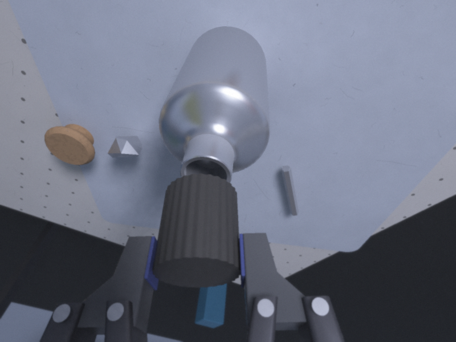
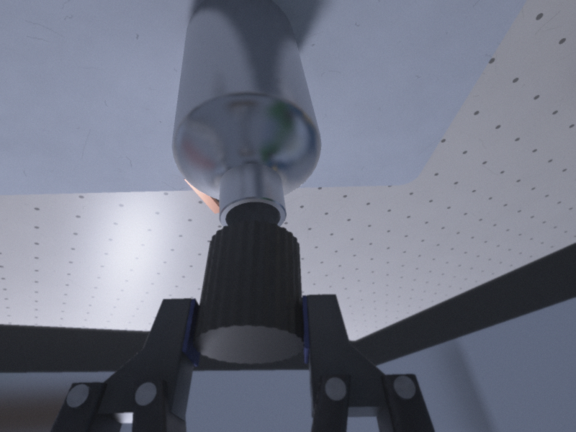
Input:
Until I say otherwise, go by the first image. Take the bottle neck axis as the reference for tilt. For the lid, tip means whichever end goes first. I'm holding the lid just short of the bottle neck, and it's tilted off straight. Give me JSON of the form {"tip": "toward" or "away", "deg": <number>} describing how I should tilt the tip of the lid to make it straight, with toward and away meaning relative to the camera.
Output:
{"tip": "away", "deg": 4}

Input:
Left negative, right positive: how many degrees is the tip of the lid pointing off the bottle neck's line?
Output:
-7°

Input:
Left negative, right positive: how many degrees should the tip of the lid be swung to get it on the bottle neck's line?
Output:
7°

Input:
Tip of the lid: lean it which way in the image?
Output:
Right
